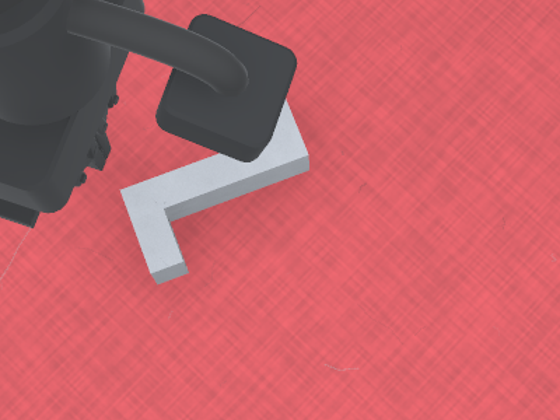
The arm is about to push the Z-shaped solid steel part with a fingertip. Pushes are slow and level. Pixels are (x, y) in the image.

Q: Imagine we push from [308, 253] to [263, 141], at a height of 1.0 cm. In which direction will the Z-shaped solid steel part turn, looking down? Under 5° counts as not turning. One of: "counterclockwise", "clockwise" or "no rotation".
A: counterclockwise
